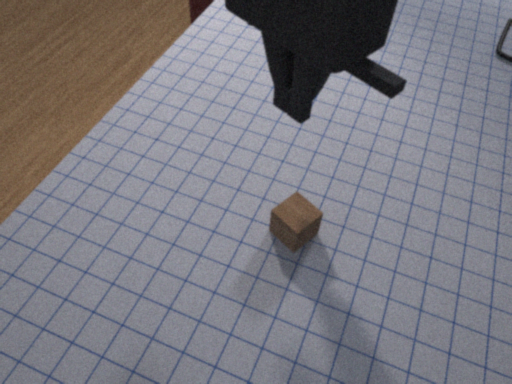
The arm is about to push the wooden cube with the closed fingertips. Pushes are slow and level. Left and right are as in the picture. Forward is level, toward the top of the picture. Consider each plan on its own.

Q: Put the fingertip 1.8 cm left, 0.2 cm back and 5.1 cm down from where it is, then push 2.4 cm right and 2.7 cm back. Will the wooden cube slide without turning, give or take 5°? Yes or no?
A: No

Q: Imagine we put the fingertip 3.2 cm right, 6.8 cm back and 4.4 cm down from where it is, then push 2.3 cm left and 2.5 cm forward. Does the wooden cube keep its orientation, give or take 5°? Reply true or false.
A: true

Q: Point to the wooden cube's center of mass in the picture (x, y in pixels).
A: [295, 222]

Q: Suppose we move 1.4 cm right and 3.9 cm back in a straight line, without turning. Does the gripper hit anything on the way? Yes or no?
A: No

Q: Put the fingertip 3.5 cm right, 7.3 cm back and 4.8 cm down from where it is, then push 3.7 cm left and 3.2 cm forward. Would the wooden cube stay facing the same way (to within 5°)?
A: No

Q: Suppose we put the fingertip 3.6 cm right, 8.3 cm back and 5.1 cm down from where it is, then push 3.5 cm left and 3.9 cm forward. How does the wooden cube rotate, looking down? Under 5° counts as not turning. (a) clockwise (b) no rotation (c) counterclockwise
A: a
